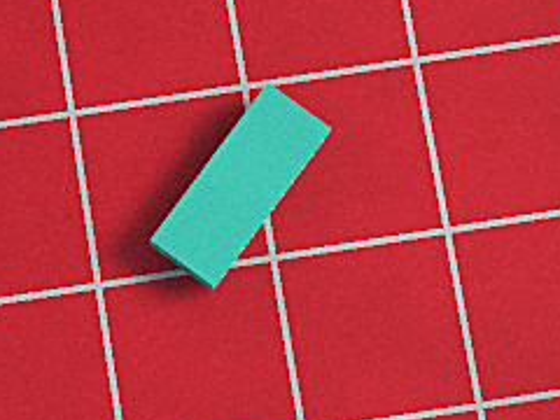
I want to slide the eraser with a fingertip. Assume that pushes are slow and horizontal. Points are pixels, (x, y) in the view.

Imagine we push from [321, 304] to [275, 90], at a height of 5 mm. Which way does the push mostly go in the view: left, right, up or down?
up

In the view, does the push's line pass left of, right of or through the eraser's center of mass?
Right of it

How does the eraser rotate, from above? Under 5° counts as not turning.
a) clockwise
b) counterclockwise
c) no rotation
b
